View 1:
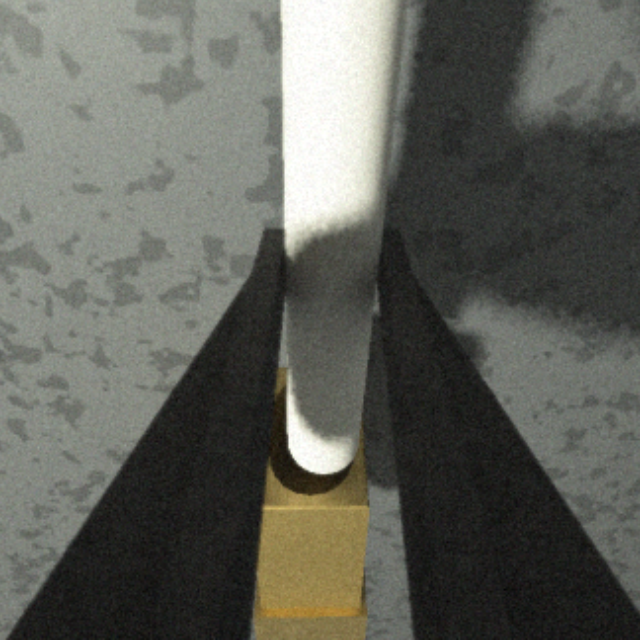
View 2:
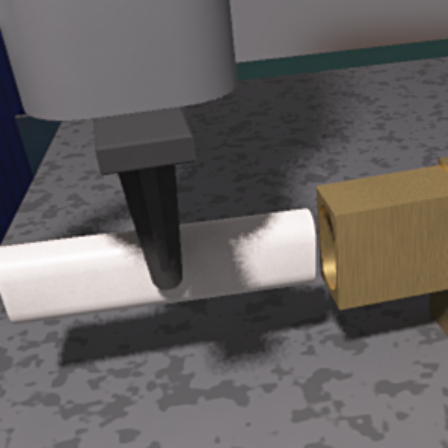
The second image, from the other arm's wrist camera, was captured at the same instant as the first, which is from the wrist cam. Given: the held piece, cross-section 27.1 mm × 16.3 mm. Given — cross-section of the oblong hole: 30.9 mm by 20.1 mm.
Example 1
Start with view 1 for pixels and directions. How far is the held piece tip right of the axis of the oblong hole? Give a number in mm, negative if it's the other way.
2.8

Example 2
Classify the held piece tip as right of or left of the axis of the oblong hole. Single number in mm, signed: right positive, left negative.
2.8

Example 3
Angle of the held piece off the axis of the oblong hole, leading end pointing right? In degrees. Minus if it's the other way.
-1

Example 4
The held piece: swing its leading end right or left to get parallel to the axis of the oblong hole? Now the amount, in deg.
right, 1°

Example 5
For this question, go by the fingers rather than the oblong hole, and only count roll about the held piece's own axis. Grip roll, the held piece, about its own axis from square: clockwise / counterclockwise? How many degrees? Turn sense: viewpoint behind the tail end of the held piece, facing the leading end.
0°

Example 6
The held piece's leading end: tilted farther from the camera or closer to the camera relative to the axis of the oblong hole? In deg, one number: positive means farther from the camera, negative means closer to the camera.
2

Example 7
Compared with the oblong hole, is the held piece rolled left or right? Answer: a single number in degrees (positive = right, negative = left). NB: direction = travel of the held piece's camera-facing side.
-1

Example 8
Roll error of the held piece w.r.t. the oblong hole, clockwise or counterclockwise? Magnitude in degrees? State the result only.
clockwise, 1°
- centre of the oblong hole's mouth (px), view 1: (312, 427)
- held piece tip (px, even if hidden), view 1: (323, 415)
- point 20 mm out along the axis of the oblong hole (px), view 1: (312, 371)
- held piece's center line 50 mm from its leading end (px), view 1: (331, 253)
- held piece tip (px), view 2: (310, 246)
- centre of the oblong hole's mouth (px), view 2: (327, 248)
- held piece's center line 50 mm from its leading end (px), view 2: (168, 265)
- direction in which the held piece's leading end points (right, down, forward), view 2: [0.98, -0.15, 0.13]
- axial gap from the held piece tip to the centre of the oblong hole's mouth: 5.3 mm
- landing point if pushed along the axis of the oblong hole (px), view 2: (325, 243)
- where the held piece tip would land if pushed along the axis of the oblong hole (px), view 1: (323, 429)

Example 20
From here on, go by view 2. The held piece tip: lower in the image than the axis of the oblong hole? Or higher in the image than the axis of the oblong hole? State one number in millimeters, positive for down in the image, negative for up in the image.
-1.7

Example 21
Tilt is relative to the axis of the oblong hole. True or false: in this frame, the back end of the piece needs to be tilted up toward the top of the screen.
False
